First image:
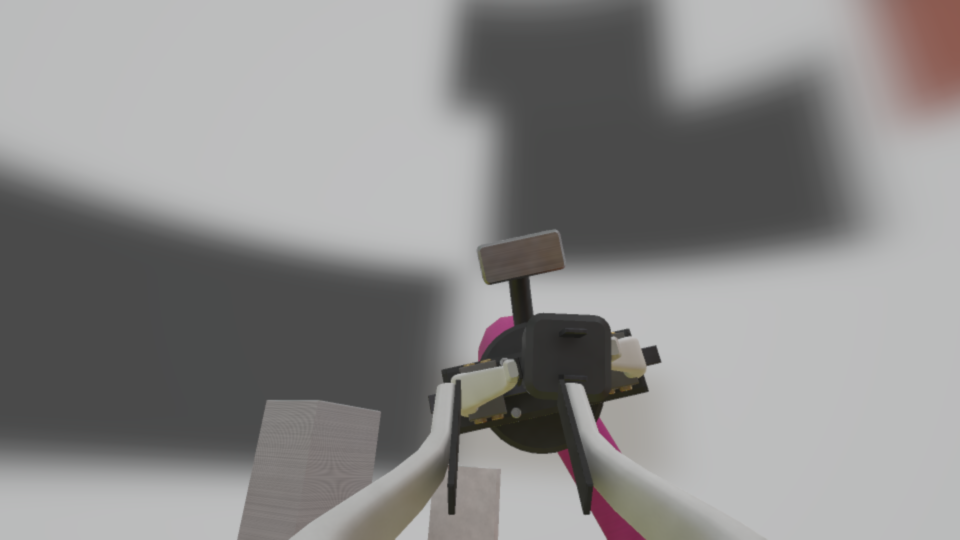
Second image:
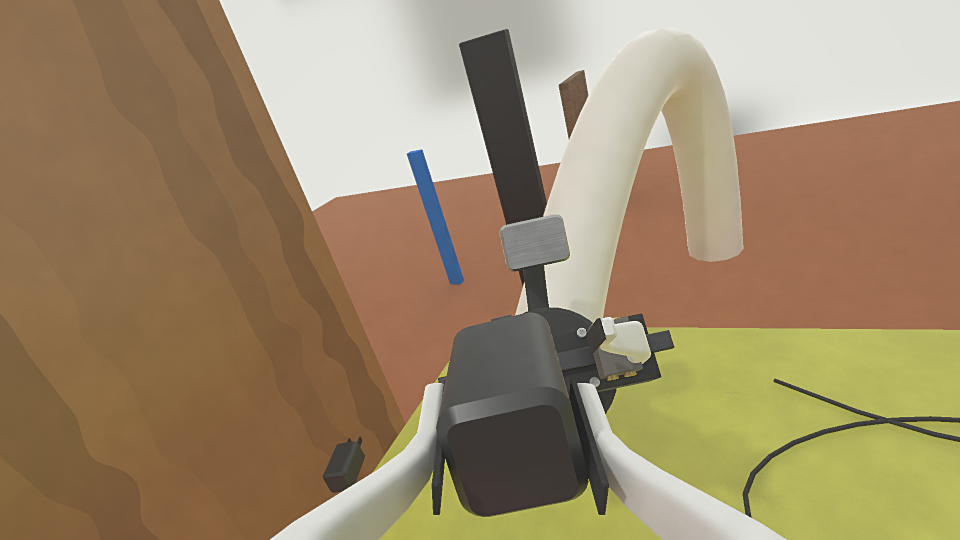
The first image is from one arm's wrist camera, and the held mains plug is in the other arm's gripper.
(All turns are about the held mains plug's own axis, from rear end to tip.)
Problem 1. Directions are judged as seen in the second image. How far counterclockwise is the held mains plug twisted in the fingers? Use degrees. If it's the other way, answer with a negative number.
15.1

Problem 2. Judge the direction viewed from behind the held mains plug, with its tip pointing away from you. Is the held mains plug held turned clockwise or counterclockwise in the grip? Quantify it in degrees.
counterclockwise, 15.1°

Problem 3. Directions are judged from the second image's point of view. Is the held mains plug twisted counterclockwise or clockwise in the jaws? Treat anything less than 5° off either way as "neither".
counterclockwise

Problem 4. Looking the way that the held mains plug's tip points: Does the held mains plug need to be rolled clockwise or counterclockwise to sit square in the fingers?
clockwise
